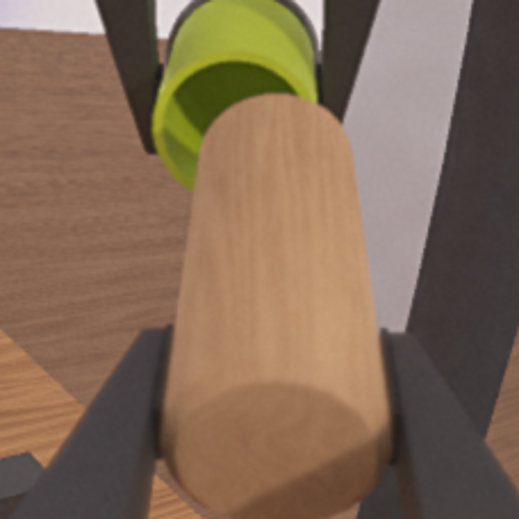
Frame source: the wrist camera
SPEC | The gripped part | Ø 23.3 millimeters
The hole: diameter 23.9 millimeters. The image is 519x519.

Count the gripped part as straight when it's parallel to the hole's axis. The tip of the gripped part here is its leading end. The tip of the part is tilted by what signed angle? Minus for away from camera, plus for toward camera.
+3.0°

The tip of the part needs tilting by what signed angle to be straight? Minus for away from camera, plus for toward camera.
-3.0°

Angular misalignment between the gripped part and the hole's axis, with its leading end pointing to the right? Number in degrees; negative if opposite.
-0.5

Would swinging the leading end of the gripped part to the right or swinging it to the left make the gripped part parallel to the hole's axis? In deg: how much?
Right, 0.5 degrees

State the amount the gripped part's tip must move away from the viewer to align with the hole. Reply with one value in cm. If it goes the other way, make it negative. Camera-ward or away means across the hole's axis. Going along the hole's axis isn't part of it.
0.03

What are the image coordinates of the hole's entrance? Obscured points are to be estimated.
(235, 130)

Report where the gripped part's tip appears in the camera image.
(275, 159)

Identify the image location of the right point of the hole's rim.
(308, 134)

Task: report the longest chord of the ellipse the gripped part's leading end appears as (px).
131 px

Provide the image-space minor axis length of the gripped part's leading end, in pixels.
115 px

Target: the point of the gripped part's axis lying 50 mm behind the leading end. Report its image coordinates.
(275, 371)

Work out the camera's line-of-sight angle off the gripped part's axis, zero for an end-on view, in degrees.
27.9 degrees

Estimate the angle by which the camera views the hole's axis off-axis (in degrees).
23.3 degrees

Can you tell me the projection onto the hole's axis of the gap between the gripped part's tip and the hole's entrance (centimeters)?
1.11 cm

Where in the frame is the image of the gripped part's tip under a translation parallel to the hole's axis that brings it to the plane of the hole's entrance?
(276, 131)

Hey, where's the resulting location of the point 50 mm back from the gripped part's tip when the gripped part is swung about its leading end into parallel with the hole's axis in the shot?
(272, 352)
